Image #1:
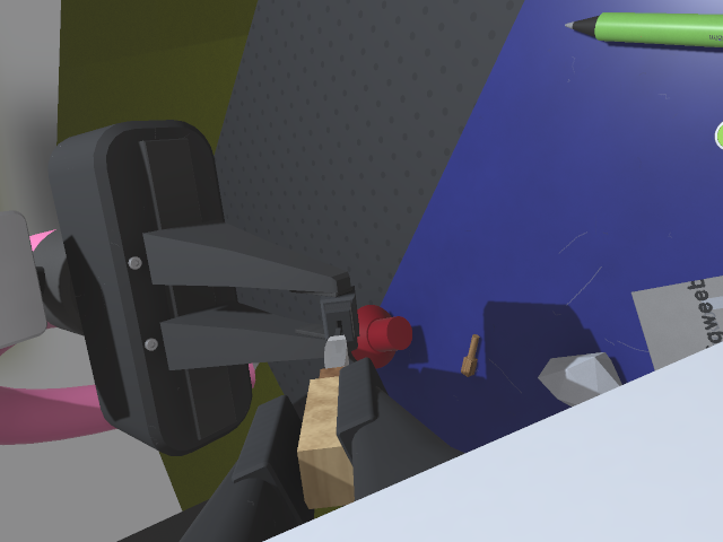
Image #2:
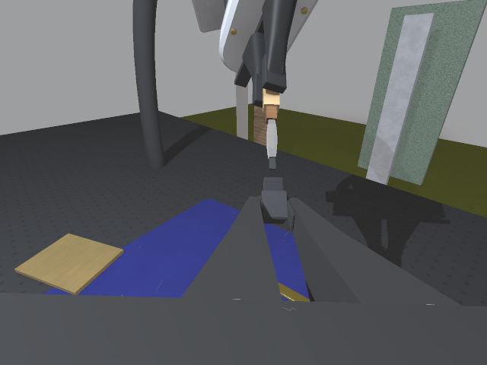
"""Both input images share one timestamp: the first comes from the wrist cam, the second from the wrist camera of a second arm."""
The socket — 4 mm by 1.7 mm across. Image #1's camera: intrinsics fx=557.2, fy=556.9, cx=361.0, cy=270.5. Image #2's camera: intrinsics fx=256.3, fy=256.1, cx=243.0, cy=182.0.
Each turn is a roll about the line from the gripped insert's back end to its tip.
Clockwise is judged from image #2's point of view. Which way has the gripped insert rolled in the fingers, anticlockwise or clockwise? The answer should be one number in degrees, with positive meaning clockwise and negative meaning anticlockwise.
-19

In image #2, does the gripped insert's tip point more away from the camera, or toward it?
Toward
